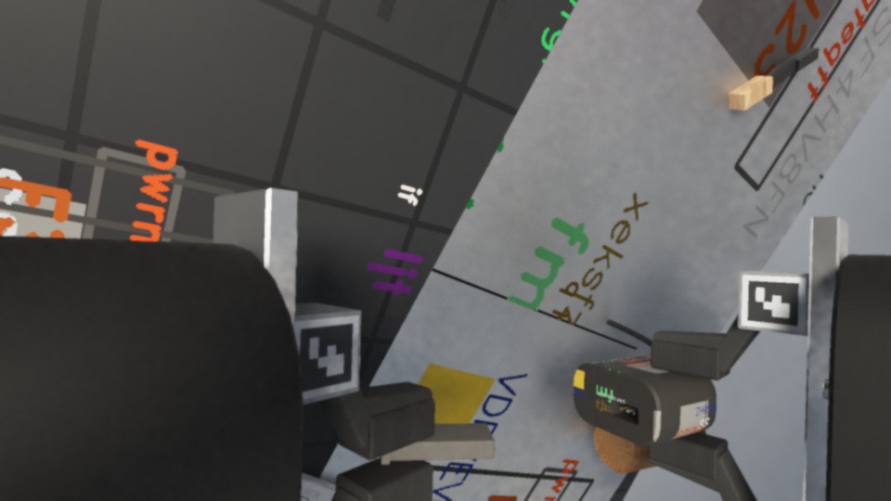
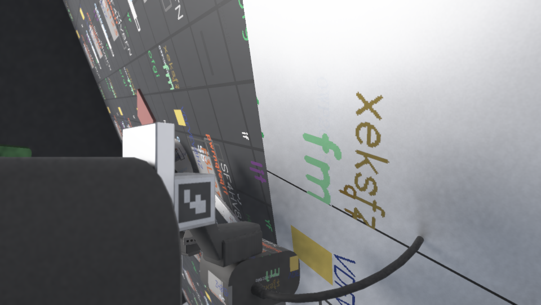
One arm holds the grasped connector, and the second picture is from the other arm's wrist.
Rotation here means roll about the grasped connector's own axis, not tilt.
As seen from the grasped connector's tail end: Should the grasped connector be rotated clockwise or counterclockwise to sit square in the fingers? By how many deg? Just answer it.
5 deg counterclockwise

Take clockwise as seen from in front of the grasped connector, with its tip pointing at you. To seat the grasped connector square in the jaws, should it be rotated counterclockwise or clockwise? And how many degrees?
5 deg clockwise
